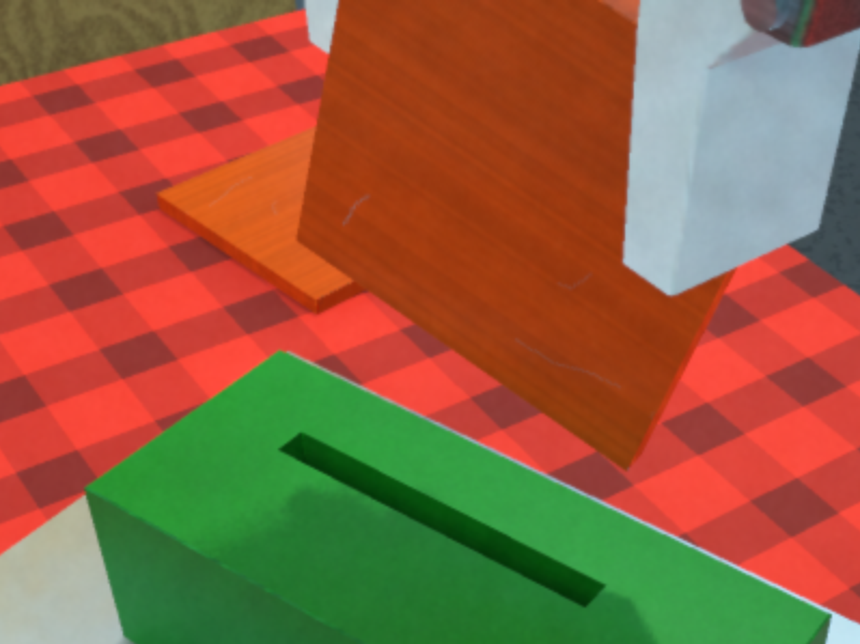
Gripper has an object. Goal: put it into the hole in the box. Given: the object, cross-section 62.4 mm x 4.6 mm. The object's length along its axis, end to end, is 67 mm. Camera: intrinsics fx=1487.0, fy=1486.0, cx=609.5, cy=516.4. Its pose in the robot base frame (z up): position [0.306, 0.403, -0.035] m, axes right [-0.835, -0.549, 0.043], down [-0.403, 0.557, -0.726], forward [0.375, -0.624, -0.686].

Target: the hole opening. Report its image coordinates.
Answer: [435, 514]
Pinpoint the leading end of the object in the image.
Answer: [466, 347]
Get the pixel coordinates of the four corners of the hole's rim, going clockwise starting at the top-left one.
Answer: [277, 449], [301, 431], [606, 585], [585, 608]
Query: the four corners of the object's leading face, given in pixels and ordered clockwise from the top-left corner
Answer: [295, 241], [314, 227], [641, 454], [626, 472]
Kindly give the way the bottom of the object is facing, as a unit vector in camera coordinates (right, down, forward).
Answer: [-0.29, 0.56, 0.77]
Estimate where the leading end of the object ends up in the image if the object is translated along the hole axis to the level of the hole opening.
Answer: [471, 501]
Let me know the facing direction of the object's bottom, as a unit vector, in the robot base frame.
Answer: [0.30, -0.01, -0.95]
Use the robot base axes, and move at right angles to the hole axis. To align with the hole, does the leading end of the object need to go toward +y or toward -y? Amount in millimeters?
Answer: +y, 6.0 mm
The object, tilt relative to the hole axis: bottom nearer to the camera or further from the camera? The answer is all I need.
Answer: Further
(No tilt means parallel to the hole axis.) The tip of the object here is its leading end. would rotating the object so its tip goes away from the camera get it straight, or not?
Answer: no
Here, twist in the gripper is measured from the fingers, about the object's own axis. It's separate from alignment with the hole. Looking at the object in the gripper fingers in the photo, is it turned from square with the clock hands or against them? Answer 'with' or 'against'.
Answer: against
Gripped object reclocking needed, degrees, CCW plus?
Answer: -21°
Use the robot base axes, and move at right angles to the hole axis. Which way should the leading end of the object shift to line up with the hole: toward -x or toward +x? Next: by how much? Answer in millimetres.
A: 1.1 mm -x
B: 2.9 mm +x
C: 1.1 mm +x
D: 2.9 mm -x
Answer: B
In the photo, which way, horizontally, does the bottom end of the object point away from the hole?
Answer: Left
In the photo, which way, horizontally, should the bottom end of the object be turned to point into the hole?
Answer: Right
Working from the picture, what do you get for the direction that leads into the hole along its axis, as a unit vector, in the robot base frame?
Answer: [0.00, 0.00, -1.00]
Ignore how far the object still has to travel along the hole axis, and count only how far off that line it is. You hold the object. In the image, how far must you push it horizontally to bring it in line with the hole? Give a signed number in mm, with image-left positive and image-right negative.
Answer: +6.0 mm
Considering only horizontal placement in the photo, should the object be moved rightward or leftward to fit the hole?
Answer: It should be moved leftward.
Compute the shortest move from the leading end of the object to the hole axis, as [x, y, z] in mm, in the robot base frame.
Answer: [2.9, 6.0, 0.0]
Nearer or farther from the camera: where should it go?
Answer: nearer
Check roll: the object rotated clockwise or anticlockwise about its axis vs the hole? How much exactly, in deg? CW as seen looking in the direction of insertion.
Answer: Anticlockwise, 3°
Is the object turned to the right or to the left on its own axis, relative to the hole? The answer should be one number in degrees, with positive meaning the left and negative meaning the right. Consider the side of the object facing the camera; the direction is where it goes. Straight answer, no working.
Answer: -3
